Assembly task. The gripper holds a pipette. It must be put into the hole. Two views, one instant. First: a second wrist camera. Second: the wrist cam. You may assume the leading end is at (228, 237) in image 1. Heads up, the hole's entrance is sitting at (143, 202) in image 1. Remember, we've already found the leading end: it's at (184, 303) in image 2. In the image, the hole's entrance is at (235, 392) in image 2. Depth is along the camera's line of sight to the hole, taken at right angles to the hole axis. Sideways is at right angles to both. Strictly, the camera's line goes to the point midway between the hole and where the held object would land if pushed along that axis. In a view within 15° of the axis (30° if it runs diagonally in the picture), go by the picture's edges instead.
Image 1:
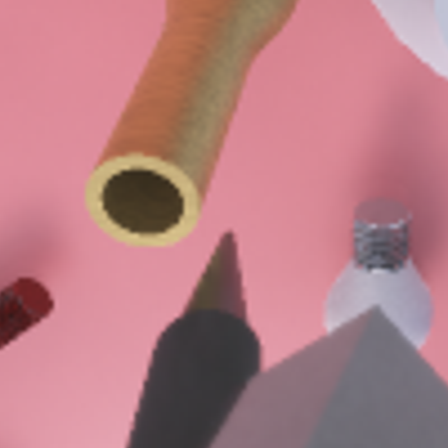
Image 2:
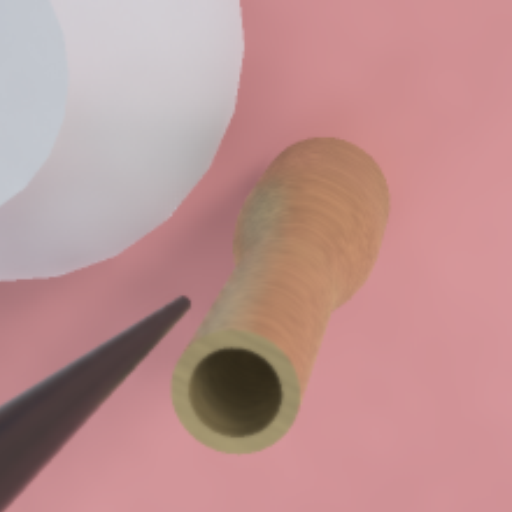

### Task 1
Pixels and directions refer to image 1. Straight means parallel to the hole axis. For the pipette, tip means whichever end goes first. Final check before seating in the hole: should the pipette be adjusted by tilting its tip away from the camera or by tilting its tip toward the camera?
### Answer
It should be adjusted by tilting its tip 19° toward the camera.

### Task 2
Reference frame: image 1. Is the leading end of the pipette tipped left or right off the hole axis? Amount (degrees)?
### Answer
left, 1 degree

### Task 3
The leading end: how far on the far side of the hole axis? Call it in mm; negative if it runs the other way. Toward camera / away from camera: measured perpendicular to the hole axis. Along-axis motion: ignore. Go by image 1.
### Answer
0.3

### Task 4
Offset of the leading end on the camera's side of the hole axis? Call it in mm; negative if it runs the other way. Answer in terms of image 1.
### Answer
-0.3

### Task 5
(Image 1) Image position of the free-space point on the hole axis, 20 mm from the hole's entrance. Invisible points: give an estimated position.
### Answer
(105, 292)

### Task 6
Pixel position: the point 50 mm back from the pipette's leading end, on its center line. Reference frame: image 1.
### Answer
(204, 379)

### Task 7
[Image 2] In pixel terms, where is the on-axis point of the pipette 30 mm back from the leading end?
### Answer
(32, 427)

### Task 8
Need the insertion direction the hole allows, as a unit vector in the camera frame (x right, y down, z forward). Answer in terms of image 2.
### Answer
[0.16, -0.31, 0.94]

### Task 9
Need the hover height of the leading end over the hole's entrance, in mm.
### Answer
1.4 mm

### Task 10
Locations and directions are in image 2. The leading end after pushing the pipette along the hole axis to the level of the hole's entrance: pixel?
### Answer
(186, 299)

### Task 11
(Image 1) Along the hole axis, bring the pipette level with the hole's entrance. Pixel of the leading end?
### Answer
(230, 231)

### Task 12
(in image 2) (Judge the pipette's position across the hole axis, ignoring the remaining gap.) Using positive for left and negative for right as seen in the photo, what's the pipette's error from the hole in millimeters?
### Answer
+9.3 mm
